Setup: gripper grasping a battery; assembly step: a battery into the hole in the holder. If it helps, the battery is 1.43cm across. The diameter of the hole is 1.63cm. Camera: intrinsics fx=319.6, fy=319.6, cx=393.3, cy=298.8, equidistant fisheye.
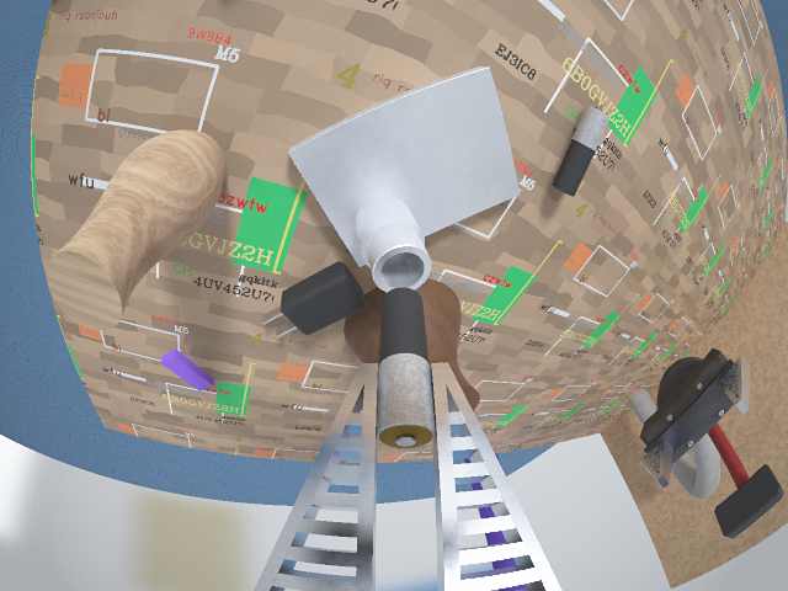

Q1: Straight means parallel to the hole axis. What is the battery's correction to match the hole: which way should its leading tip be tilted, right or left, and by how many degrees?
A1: Left, 11.0 degrees

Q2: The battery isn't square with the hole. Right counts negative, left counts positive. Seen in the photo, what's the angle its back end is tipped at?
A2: 11.0°

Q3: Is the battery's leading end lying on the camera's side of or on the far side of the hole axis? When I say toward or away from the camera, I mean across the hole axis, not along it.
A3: Far side

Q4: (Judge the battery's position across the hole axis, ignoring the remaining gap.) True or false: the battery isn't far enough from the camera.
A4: False

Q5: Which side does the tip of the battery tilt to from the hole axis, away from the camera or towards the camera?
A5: Away

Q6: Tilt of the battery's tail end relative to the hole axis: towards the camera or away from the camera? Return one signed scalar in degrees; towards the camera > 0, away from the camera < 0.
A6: 5.4

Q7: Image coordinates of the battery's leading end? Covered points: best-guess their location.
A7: [402, 303]

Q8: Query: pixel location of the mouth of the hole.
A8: [402, 271]

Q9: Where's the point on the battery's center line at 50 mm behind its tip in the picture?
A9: [405, 437]

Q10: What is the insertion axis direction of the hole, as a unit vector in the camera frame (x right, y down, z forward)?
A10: [-0.21, -0.65, 0.73]

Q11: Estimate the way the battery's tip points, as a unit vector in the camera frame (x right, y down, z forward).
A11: [0.00, -0.64, 0.77]

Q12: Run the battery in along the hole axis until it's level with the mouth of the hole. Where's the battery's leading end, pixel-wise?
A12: [395, 282]
